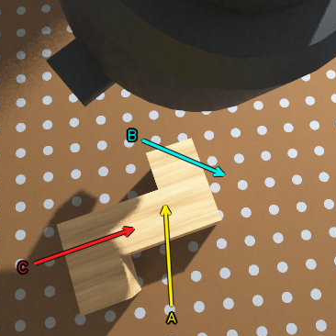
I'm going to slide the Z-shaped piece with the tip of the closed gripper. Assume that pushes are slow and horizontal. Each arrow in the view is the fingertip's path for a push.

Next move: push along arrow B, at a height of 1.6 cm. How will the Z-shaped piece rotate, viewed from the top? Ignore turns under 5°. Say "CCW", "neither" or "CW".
CW

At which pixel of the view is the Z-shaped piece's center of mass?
(143, 224)

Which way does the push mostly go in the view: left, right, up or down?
right

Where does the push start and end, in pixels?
From (143, 140) to (222, 174)
